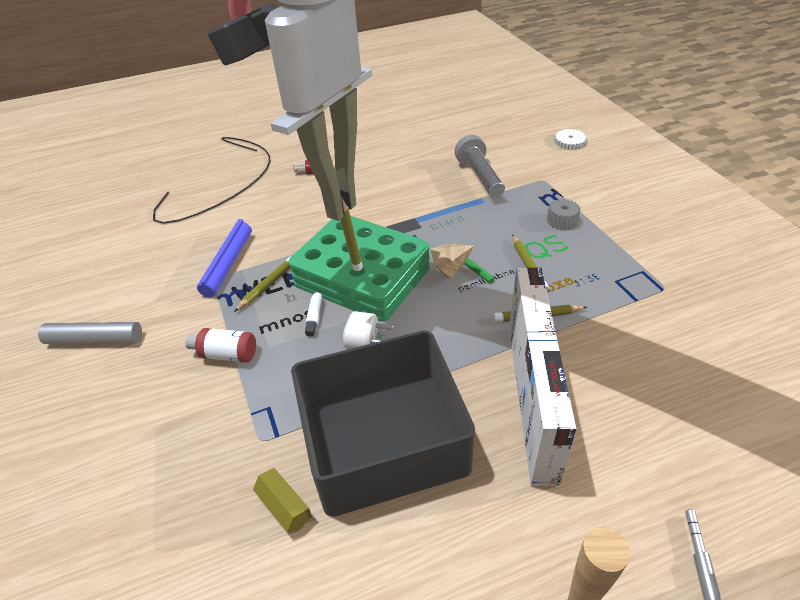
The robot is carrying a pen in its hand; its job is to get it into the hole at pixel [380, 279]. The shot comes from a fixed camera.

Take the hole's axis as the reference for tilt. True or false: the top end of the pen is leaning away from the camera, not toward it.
False
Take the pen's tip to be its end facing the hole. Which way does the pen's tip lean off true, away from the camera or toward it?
Away
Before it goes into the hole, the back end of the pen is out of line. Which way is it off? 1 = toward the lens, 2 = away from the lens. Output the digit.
1
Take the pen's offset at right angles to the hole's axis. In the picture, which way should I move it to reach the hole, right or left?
right
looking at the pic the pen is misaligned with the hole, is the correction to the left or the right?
to the right
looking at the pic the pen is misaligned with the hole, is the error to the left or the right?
to the left
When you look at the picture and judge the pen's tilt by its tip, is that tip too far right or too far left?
The tip is too far right.
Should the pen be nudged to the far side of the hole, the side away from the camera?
No
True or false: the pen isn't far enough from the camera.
False
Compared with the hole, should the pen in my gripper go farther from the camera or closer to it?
It should go closer to the camera.
